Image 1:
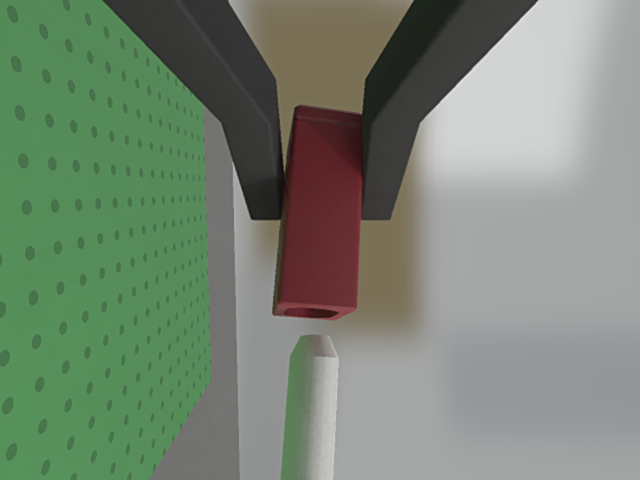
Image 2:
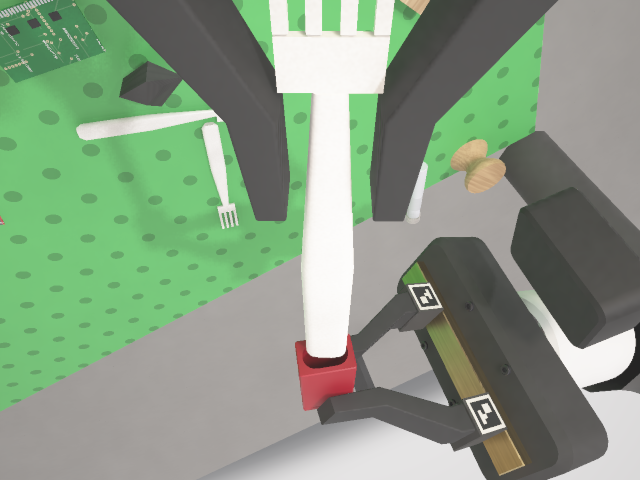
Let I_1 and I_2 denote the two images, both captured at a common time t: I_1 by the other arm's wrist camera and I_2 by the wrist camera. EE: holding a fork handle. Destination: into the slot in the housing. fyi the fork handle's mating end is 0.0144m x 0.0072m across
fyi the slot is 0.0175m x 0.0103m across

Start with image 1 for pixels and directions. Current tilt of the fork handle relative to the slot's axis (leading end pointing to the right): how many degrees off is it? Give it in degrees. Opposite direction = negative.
0
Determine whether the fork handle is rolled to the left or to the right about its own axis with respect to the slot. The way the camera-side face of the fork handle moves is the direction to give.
Right
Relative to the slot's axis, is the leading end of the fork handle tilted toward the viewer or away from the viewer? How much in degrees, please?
0°
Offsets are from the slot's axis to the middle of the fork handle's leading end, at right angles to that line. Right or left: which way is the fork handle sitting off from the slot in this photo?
right
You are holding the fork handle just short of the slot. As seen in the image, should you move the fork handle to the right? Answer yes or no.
No
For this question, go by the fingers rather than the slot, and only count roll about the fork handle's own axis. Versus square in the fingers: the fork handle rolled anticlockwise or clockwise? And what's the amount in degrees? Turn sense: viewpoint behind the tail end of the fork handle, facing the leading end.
0°
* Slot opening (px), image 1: [310, 313]
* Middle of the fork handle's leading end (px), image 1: [314, 336]
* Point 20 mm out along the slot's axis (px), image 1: [302, 421]
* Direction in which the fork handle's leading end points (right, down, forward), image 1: [0.06, -0.96, 0.28]
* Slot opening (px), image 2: [325, 354]
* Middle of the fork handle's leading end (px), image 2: [326, 352]
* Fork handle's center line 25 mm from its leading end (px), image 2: [326, 319]
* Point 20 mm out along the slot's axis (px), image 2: [325, 329]
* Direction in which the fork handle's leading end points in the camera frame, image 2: [0.00, 0.62, 0.78]
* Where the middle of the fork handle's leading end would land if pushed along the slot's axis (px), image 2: [326, 357]
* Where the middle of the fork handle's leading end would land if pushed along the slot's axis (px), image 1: [316, 313]
